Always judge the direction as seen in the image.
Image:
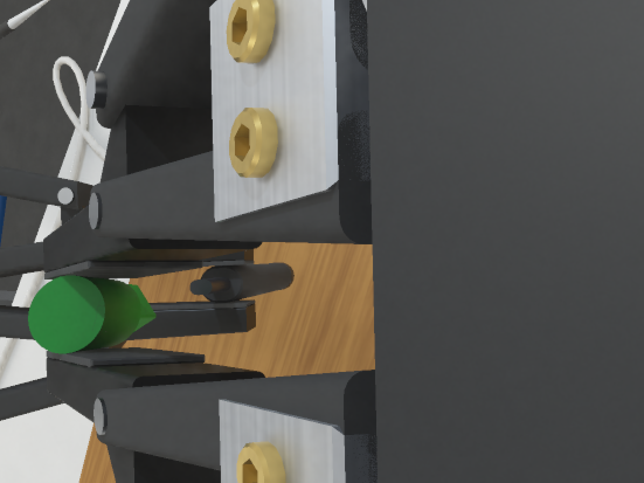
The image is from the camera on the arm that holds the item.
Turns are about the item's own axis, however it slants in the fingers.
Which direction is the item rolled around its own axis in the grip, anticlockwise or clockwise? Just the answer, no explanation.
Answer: Anticlockwise
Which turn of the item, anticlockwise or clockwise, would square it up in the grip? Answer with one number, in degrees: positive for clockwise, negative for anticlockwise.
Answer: 31
